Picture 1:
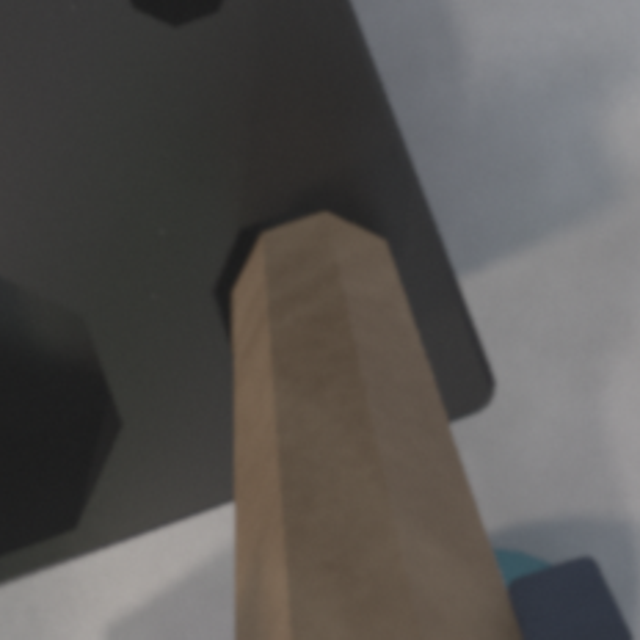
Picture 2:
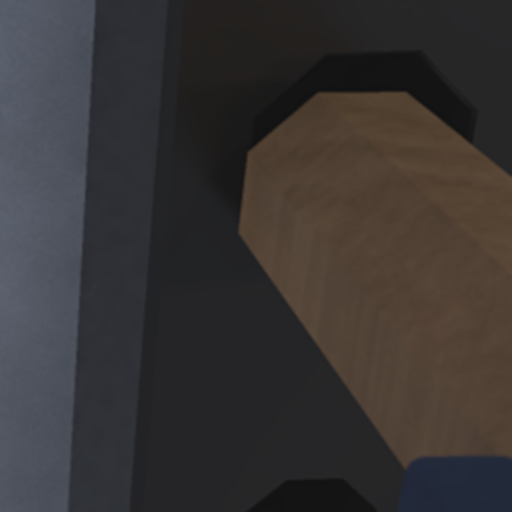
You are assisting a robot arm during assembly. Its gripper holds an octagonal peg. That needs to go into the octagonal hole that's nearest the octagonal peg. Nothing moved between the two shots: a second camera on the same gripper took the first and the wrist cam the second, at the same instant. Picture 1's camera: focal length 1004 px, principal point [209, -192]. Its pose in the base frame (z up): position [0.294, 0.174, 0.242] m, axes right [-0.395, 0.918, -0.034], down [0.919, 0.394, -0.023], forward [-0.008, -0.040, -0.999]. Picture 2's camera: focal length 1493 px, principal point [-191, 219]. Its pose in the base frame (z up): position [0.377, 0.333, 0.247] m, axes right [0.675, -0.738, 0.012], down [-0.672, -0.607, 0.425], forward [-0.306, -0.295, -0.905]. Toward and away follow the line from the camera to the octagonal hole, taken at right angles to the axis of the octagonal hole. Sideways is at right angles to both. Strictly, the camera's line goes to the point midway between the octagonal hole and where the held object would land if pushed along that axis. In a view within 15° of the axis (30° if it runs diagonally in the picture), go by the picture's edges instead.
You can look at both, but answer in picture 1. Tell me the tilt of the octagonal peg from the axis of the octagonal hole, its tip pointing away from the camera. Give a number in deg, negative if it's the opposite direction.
-2
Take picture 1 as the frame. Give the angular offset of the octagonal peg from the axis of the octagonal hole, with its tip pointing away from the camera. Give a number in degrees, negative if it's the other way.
-2
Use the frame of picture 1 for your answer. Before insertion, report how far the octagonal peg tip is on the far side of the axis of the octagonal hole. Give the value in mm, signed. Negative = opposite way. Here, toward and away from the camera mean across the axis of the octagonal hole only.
-2.8
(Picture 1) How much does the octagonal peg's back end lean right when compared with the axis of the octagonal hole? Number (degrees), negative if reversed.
0
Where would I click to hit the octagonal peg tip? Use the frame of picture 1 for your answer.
[320, 298]
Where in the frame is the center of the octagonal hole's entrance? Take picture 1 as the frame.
[301, 297]
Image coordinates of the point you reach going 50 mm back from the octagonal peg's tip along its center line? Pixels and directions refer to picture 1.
[354, 491]
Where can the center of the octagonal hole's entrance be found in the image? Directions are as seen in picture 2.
[359, 157]
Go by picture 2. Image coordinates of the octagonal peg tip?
[347, 192]
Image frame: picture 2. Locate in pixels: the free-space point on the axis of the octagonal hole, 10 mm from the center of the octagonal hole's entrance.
[384, 186]
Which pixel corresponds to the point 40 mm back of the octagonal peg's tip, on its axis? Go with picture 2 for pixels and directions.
[468, 322]
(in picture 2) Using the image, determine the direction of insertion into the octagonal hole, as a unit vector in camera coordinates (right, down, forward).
[-0.01, -0.43, 0.91]
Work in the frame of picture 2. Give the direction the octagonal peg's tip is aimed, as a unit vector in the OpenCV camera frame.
[-0.01, -0.39, 0.92]
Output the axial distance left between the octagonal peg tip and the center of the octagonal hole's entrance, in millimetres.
7.4 mm
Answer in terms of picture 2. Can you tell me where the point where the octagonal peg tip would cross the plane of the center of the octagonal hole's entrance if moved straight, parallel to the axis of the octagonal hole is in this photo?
[329, 171]
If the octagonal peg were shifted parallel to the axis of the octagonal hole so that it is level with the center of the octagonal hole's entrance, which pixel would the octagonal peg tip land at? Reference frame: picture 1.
[317, 279]
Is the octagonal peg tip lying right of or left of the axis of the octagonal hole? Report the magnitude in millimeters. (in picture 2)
left, 4.3 mm
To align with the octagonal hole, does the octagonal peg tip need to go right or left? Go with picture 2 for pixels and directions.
right
